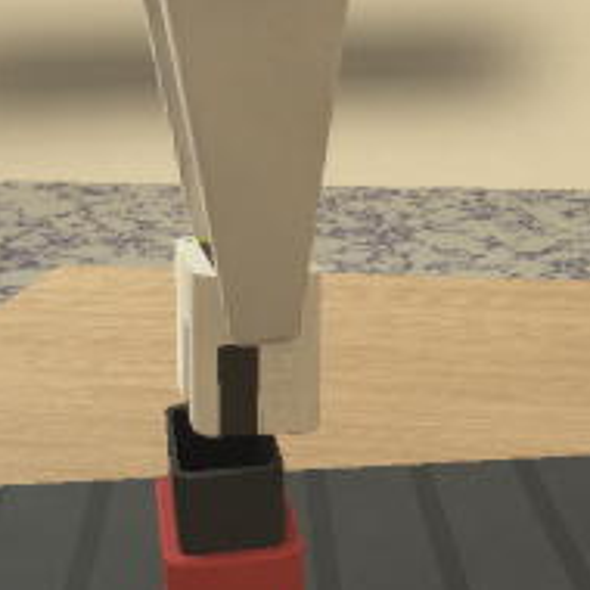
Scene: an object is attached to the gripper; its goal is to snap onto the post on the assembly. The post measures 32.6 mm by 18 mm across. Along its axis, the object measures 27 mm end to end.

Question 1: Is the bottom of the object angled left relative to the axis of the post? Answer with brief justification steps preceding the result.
Bottom at (245, 402)
10 mm back along its center line: (245, 348)
If it were straight, that would be at (242, 349)
The difference has a component of 2.8 px right
At about 5.65 px/mm, that's 2.8 / 5.65 = 0.5 mm
Its upper end leans asin(0.5 / 10) = 3° that way, so its bottom points left
Final answer: yes

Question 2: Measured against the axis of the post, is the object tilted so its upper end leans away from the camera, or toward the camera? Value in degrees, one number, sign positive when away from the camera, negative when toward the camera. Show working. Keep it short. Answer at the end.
If it were straight, the object would be seen about 69° from end-on
It's seen about 72° from end-on
Its upper end leans 72 - 69 = 3° away from the camera, so its bottom points toward the camera
Final answer: 3

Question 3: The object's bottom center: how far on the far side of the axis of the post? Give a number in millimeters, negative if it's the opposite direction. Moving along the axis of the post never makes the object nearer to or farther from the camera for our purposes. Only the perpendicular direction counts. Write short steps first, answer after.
Bottom at (245, 402), post at (221, 435)
Gap along the axis ≈ 1.9 mm
Pushed straight on, it lands at (245, 412)
Its miss has a component of 21.2 px away from the camera
Scale that way ≈ 2.15 px/mm
Offset = 21.2 / 2.15 = 9.9 mm
Final answer: 9.9

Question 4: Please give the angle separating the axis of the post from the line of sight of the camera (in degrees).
67

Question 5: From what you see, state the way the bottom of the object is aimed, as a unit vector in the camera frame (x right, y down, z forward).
[-0.02, 0.97, 0.26]

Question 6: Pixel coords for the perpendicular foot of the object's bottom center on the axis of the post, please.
(220, 424)
